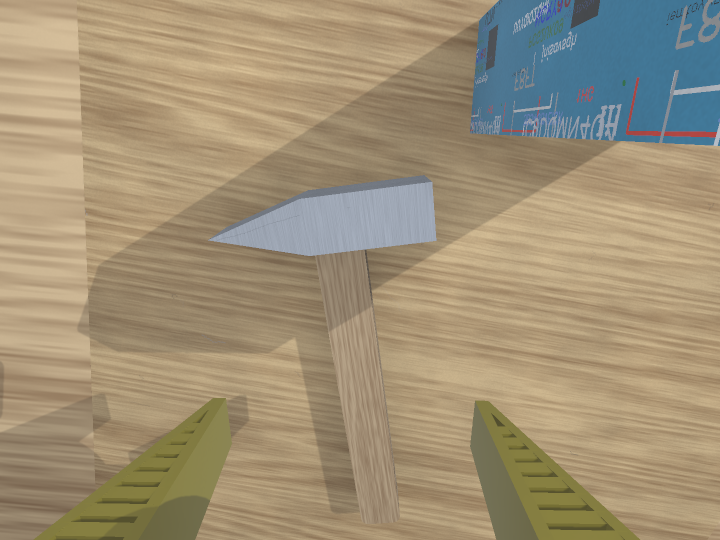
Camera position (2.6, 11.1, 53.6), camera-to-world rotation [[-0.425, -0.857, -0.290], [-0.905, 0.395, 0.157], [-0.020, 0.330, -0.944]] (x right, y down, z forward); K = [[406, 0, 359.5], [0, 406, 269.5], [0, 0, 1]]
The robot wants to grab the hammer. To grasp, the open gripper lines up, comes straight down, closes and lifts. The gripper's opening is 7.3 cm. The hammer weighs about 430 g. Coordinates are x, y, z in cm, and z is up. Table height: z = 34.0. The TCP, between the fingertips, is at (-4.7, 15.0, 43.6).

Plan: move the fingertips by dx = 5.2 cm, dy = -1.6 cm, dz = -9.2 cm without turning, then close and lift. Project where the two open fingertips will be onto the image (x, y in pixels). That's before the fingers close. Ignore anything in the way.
(265, 194) and (419, 194)

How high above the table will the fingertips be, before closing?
0.4 cm

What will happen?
A finger hits the hammer on the way in.
